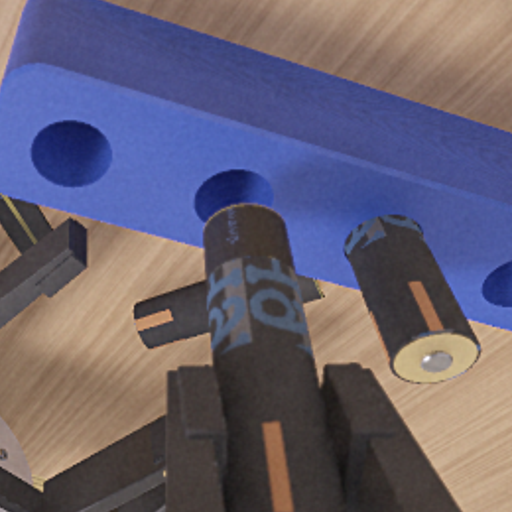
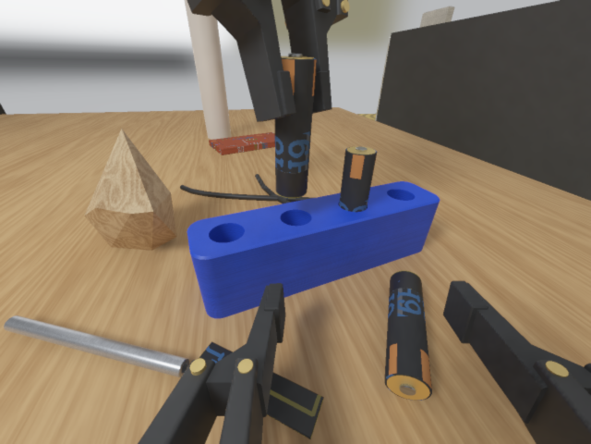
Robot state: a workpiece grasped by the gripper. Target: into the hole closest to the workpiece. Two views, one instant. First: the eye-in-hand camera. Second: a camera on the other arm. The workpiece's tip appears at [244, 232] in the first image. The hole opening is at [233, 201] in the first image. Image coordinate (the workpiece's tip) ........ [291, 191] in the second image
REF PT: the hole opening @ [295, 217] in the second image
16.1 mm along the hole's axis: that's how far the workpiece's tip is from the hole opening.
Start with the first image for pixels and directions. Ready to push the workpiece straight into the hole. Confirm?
No. Tilt the workpiece's tail end 2.7° right and 3.1° toward the camera, pivoting on its leading end. Move the workpiece 0.9 mm left and 3.9 mm away from the camera. Then guide it straight in.

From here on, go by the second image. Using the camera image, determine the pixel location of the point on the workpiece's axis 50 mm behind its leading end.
[293, 95]

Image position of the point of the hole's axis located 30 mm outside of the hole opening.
[296, 169]

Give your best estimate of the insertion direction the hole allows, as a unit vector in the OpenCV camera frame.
[-0.01, 0.85, 0.53]

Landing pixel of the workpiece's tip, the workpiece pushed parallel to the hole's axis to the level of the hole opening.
[291, 214]

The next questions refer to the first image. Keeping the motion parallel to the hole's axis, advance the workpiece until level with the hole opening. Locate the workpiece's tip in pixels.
[234, 188]
